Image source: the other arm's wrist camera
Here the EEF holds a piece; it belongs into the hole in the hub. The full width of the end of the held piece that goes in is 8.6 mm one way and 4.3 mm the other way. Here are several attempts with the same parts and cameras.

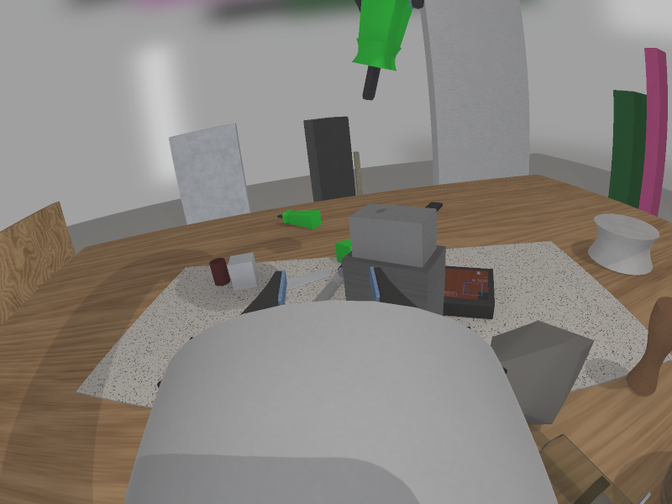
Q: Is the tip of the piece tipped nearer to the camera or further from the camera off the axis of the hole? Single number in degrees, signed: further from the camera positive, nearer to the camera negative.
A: +9
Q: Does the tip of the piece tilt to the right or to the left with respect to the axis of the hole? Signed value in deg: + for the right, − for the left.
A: -17
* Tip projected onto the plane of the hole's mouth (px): [377, 207]
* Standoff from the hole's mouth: 61.1 mm

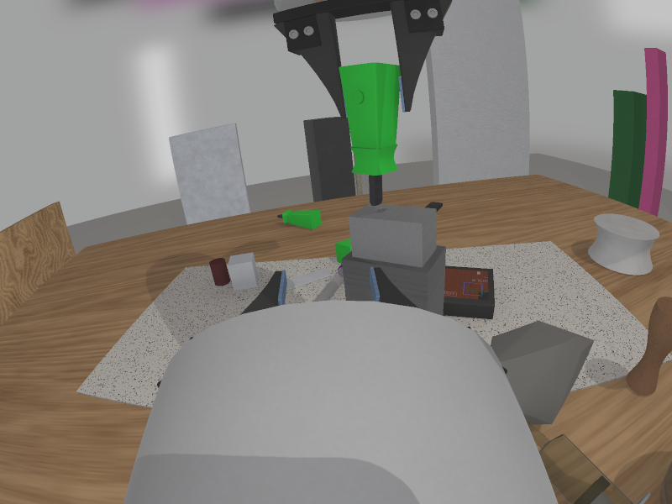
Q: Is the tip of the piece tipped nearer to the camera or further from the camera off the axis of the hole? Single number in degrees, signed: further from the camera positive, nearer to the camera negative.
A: +1
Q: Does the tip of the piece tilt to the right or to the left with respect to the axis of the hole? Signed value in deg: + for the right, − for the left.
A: -2
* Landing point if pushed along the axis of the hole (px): [376, 213]
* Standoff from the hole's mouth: 5.3 mm

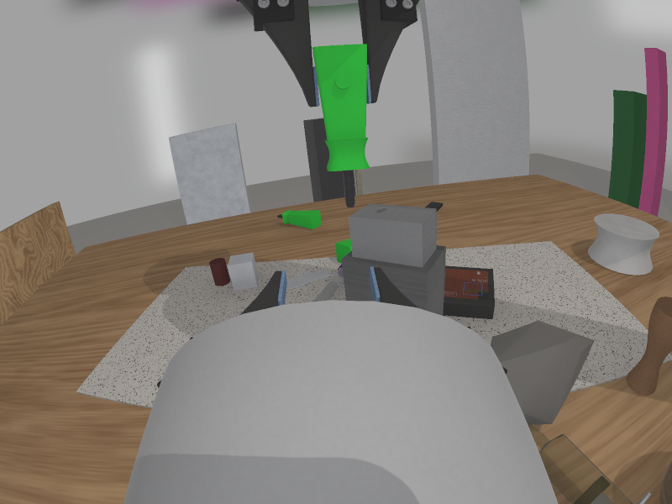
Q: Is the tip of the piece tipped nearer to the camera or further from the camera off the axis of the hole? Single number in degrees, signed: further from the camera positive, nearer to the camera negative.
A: -2
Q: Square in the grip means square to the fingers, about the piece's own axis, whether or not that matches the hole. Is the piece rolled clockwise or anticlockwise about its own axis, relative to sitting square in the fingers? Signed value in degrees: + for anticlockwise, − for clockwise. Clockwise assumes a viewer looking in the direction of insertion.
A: -10
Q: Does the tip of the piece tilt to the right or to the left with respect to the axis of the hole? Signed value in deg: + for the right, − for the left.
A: -2
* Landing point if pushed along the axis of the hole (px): [352, 228]
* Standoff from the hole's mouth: 11.6 mm

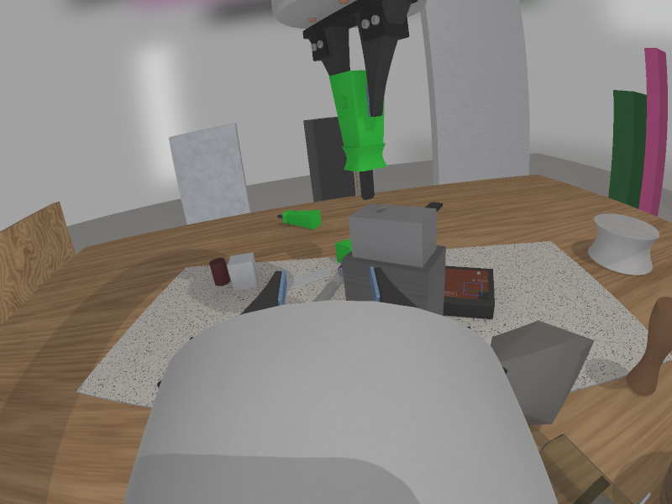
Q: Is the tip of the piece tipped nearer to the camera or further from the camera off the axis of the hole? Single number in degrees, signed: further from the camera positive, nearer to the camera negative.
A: 0
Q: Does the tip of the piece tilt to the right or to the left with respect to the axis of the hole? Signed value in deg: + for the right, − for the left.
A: 0
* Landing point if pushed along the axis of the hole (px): [368, 205]
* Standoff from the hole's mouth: 4.1 mm
